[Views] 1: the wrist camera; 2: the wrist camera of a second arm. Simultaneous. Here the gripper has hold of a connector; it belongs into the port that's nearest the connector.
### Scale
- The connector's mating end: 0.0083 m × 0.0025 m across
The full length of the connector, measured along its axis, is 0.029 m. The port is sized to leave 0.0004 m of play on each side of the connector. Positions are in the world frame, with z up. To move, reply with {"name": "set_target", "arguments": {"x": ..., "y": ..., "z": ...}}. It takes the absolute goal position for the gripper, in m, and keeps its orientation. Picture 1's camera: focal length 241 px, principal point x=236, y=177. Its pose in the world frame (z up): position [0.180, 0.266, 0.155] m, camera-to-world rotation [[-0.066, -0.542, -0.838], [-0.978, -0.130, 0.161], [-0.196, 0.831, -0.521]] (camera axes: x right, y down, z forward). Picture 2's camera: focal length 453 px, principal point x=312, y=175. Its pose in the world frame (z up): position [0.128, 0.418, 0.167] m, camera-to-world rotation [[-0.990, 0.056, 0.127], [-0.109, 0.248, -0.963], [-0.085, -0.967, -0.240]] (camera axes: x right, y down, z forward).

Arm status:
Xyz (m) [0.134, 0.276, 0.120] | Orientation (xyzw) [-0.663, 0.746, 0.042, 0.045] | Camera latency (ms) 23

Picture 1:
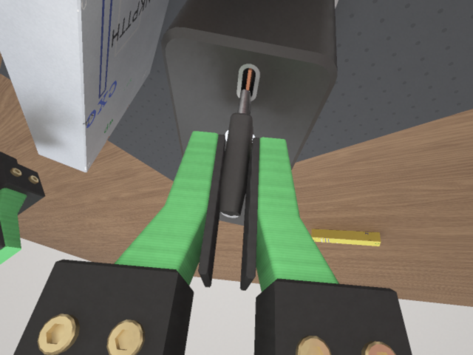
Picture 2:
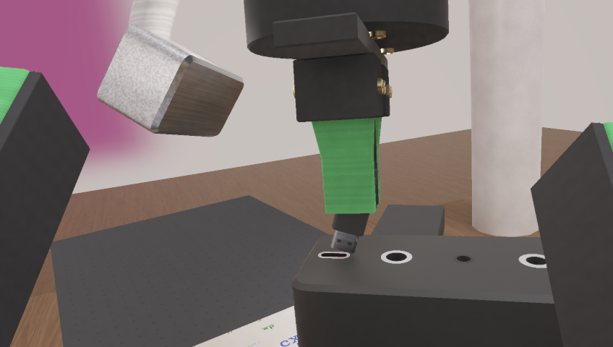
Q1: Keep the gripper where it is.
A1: {"name": "set_target", "arguments": {"x": 0.134, "y": 0.276, "z": 0.120}}
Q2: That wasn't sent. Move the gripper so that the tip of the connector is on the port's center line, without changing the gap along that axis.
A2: {"name": "set_target", "arguments": {"x": 0.137, "y": 0.276, "z": 0.120}}
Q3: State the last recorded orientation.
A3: [-0.663, 0.746, 0.042, 0.045]
